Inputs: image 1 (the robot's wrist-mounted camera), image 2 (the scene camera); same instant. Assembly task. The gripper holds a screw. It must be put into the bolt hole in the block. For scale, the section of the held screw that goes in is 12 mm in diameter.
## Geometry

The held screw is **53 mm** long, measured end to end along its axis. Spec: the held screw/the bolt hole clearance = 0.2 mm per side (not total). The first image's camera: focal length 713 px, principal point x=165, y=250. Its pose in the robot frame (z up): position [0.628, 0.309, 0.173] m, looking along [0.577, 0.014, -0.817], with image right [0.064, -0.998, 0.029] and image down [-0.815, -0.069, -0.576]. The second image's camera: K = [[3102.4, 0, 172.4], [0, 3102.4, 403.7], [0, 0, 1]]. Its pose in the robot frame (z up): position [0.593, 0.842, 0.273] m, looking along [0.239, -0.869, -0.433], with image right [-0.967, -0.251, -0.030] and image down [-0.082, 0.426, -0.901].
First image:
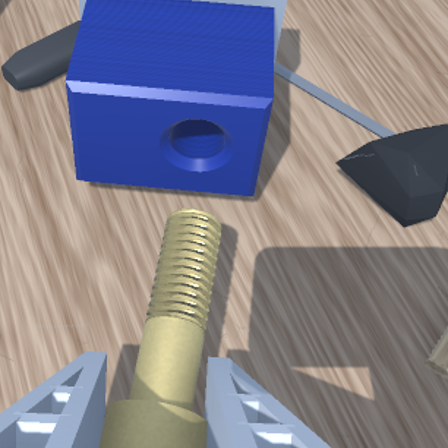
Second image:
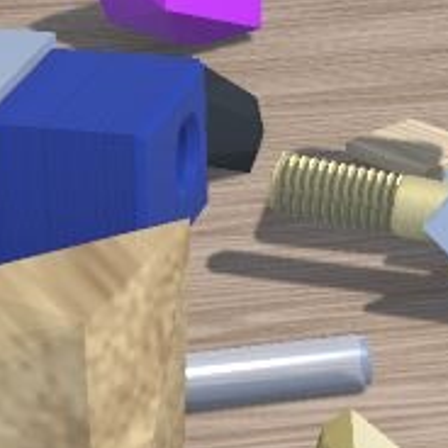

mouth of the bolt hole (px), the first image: x=196, y=146
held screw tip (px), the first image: x=194, y=223
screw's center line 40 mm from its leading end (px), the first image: x=160, y=407
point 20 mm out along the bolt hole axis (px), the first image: x=189, y=218
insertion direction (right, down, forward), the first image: [0.10, -0.81, 0.58]
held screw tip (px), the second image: x=278, y=181
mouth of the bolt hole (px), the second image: x=187, y=153
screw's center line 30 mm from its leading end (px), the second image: x=429, y=210
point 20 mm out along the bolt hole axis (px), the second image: x=289, y=161
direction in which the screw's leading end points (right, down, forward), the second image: [-0.93, -0.20, 0.29]
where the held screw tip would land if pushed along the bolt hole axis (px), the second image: x=189, y=174
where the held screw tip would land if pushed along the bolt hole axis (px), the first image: x=200, y=161
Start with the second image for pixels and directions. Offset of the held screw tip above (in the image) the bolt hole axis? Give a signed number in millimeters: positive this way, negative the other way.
-3.8
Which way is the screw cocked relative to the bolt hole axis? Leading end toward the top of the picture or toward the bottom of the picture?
up
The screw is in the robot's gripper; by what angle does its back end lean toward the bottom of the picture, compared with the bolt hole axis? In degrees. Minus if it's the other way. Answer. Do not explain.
6
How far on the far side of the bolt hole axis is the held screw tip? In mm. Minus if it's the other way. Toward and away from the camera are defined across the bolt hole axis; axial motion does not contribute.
2.7
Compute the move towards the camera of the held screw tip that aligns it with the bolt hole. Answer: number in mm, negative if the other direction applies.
2.7
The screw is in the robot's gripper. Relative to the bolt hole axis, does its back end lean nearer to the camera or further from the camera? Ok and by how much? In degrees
nearer, 2 degrees
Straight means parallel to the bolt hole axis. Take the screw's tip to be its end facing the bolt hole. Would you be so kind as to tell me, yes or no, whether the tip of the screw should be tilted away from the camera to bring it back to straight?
No
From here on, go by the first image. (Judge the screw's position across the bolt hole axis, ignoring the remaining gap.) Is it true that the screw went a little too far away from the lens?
Yes
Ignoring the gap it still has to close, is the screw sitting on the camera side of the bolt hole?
No
